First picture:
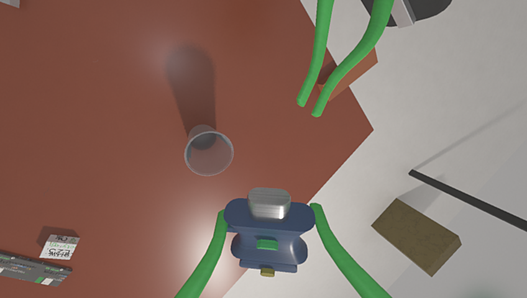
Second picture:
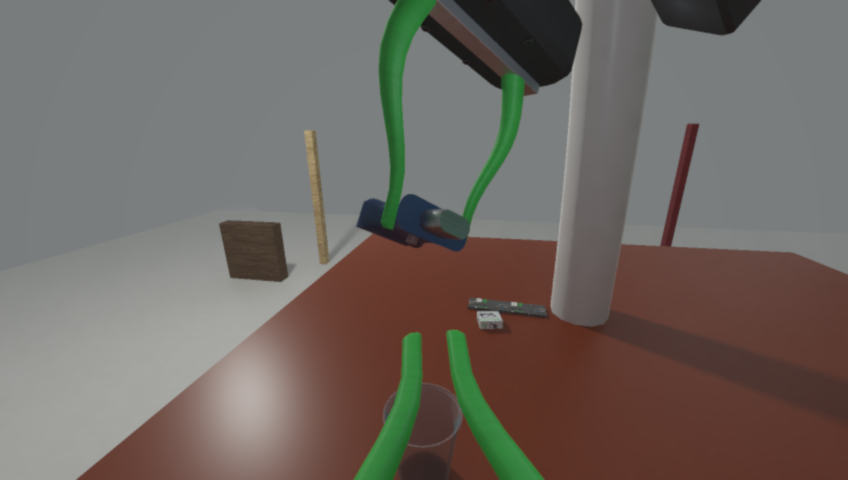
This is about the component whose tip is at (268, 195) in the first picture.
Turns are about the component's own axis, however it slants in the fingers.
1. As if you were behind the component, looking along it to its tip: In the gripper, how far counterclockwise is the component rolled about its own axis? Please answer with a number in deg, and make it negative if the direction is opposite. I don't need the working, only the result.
8.2
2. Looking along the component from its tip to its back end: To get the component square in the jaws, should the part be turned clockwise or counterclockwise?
counterclockwise
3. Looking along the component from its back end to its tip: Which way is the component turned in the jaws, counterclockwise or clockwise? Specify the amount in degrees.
counterclockwise, 8.2 degrees
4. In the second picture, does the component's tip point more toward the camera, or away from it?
toward
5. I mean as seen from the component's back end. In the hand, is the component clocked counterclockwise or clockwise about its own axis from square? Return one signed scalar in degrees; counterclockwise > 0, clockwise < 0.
8.2
